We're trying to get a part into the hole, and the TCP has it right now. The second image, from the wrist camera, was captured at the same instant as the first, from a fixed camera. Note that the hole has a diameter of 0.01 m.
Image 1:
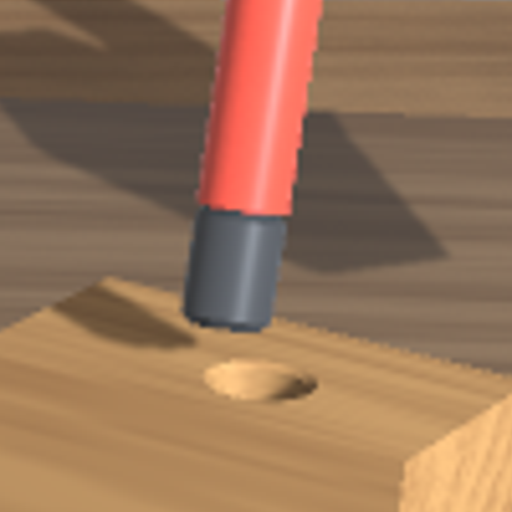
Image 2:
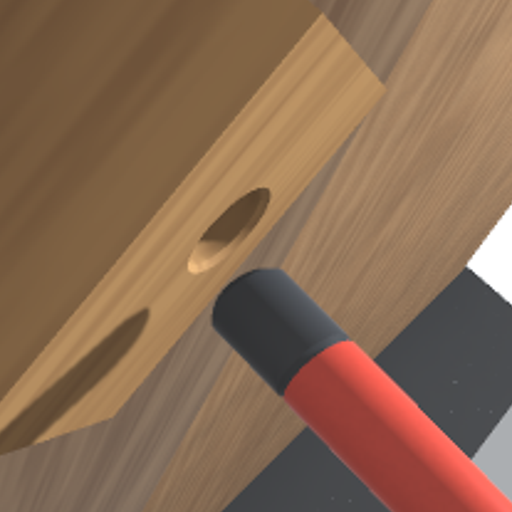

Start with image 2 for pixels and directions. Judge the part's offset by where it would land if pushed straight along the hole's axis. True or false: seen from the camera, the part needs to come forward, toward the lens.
True

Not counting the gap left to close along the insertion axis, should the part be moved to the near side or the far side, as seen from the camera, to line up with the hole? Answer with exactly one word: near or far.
near

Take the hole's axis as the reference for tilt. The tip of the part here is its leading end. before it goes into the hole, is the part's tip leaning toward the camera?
no

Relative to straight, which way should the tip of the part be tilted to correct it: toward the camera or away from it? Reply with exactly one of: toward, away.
toward

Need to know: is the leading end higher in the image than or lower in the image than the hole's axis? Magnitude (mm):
lower, 4.0 mm

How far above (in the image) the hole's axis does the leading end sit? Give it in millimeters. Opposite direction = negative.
-4.0
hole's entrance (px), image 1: (260, 380)
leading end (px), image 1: (224, 327)
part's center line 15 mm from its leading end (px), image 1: (247, 171)
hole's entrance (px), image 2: (230, 230)
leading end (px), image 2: (243, 293)
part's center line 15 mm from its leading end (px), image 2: (345, 397)
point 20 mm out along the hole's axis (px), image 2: (390, 362)
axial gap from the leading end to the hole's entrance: 4.6 mm
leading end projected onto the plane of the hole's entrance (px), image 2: (205, 262)
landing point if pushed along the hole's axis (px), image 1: (220, 372)

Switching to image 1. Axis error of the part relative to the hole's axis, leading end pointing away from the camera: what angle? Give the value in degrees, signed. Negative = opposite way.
-14
